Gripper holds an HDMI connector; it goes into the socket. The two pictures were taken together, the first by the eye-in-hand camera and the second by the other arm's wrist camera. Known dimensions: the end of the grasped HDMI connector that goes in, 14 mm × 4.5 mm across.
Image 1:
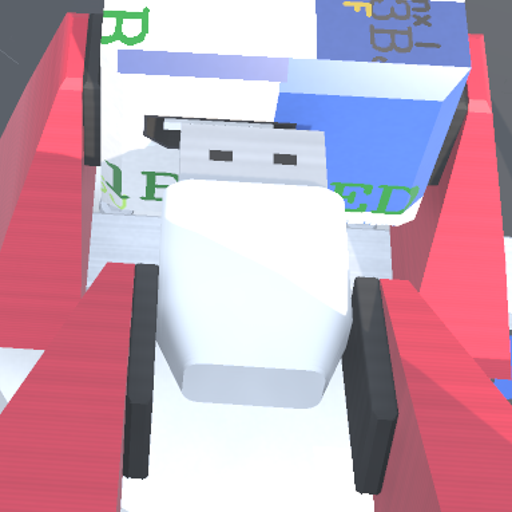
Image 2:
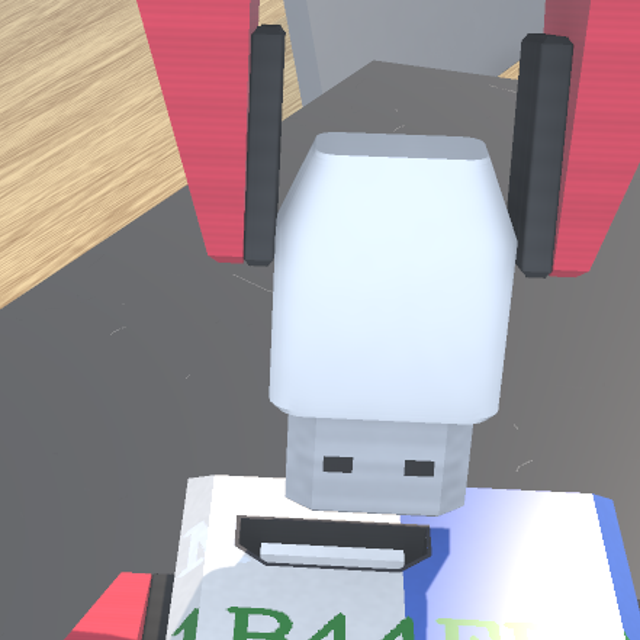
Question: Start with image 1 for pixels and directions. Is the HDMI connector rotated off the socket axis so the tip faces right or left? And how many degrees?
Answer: 1° left

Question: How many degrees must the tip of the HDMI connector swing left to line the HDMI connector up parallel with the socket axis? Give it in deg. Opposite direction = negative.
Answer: -1

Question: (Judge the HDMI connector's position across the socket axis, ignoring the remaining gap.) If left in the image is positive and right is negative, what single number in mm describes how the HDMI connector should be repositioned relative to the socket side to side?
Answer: +3 mm

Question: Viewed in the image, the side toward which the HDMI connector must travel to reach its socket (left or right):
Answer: Left

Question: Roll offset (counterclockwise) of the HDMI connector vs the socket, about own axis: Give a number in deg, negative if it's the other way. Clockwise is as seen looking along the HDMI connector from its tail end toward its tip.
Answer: 0

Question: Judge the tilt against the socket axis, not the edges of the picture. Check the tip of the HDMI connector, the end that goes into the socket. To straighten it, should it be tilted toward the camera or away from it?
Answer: Toward the camera

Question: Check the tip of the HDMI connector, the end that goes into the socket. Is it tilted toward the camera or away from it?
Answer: Away from it

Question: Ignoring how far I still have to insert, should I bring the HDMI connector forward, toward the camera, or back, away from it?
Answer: I should bring it back.

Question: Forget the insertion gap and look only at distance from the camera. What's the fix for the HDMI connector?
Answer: Move it away from the camera.
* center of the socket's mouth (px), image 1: [218, 135]
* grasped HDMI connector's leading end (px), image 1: [250, 140]
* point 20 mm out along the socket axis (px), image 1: [213, 312]
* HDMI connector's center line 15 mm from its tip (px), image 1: [251, 260]
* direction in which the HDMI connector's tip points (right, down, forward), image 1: [0.07, -0.72, 0.69]
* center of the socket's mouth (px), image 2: [332, 544]
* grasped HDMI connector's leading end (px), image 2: [373, 501]
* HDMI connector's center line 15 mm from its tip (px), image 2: [387, 324]
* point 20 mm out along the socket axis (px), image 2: [348, 326]
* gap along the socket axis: 2 mm
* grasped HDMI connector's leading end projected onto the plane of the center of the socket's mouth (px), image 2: [371, 523]
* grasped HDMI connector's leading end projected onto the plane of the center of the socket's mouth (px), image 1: [250, 121]

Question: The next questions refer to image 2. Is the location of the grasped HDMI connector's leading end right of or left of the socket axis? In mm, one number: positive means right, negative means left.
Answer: 3

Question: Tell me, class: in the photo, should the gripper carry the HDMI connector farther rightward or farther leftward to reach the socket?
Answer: It should carry it farther leftward.
